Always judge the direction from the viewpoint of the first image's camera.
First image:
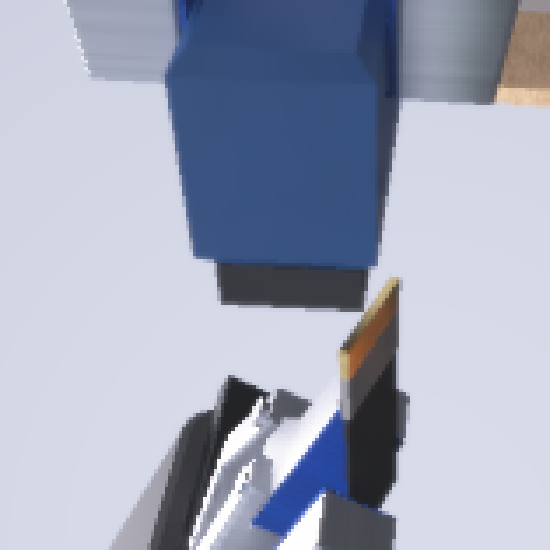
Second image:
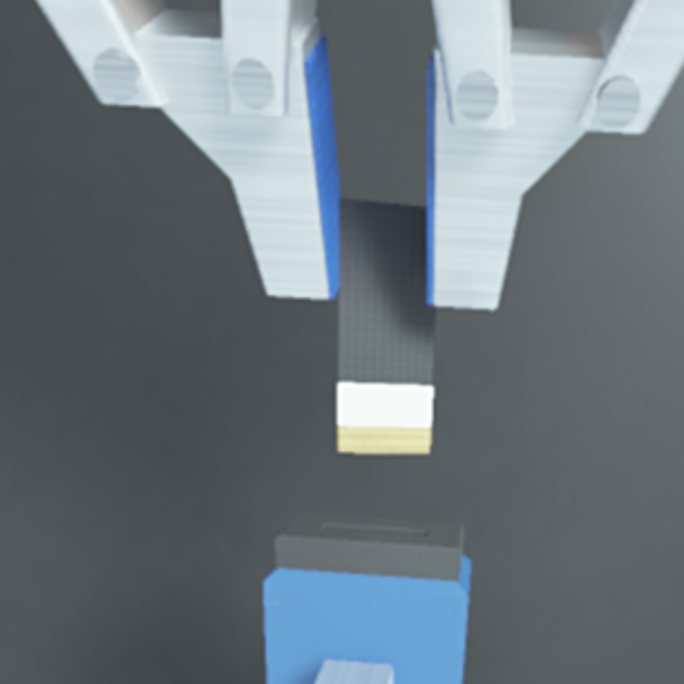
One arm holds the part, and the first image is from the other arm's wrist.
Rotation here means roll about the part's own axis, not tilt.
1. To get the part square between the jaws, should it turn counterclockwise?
Yes
